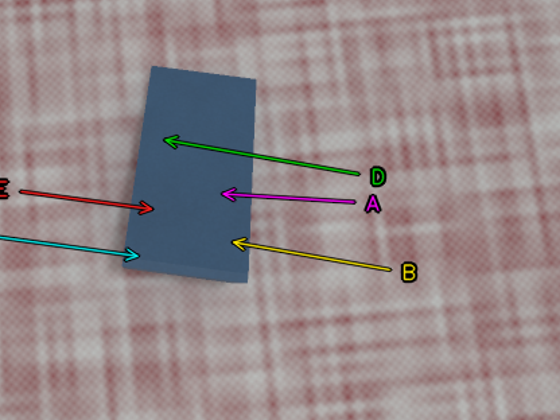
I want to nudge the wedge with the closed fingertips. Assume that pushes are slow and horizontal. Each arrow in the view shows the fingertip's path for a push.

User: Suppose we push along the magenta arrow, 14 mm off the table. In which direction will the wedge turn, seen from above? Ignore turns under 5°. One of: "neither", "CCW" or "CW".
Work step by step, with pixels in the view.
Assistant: The push goes from (354, 202) to (223, 194).
In the view, it goes mostly left.
The center of mass is at (189, 196).
The push's line passes through the center of mass.
Pushing left, through the center of mass, slides it with almost no turn.
Answer: neither
